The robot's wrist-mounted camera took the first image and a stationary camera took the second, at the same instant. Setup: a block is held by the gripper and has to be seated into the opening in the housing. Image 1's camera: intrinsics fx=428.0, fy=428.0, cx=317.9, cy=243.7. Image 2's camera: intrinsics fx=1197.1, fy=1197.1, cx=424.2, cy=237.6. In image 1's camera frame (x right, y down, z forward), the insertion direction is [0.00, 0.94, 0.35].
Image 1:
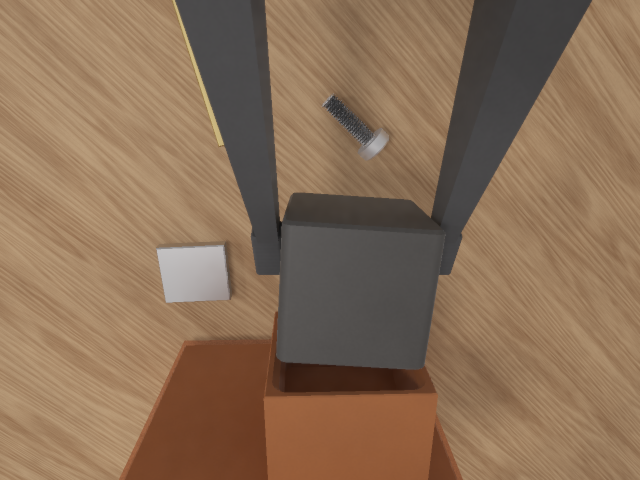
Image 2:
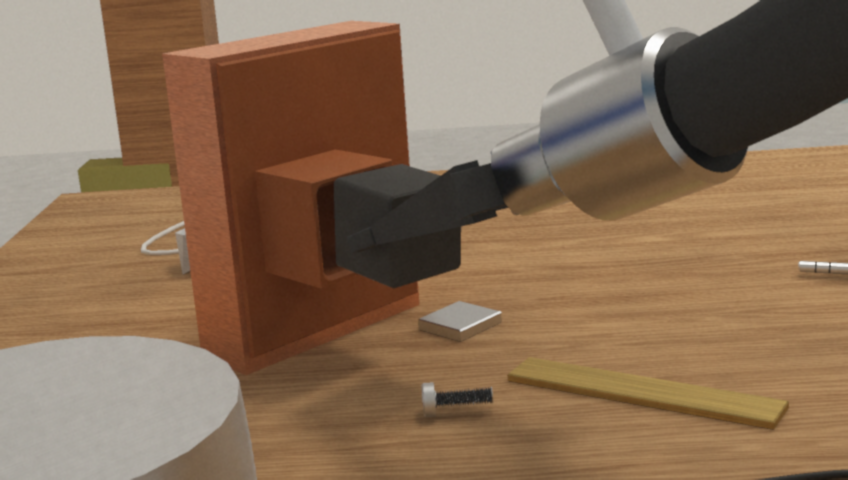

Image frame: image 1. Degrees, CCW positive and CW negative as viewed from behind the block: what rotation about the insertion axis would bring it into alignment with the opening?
2°
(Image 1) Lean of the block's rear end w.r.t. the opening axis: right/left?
right
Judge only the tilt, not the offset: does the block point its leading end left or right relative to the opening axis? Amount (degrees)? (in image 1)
left, 4°
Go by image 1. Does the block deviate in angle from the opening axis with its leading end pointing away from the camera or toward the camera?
toward
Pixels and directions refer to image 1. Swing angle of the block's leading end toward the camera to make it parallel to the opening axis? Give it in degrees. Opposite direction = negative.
-3
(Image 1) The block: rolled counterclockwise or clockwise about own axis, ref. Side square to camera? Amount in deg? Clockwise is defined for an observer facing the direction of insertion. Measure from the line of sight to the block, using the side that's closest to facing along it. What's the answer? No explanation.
counterclockwise, 6°
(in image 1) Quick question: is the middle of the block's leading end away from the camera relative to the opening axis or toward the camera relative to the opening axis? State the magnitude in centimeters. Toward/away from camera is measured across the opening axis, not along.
toward, 0.58 cm
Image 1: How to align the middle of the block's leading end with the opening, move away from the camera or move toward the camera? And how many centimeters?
away, 0.58 cm
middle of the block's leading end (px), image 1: (346, 330)
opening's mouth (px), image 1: (343, 345)
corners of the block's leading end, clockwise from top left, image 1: (288, 301), (396, 307), (422, 370), (278, 361)
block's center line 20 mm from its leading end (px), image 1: (351, 274)
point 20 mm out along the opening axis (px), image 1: (345, 294)
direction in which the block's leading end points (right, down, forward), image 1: [-0.07, 0.95, 0.29]
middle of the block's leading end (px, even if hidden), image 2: (369, 214)
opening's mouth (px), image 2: (357, 222)
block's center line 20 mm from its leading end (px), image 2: (397, 223)
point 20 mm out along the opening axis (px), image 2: (385, 229)
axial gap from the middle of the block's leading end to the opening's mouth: 0.96 cm
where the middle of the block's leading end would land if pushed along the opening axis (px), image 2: (356, 211)
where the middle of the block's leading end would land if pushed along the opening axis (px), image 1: (345, 355)
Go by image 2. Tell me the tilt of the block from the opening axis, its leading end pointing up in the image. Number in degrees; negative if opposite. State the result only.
+4
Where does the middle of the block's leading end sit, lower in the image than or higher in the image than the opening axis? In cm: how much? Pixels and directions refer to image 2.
higher, 0.53 cm
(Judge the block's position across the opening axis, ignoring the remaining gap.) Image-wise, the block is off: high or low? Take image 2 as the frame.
High
